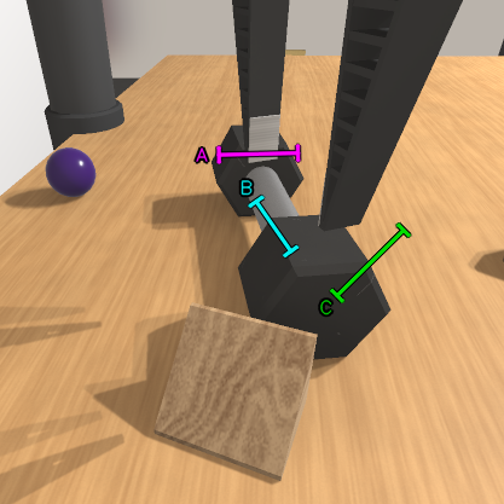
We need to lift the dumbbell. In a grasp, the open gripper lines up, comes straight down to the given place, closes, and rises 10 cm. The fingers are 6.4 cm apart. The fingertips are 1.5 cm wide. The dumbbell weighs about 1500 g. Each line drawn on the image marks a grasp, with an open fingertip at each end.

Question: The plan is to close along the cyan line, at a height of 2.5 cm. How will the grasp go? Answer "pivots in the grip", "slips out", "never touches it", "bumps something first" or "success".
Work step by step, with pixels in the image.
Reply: Open fingertips: (256, 201) and (290, 251)
Way in: a finger hits the dumbbell at (293, 229).
Answer: bumps something first
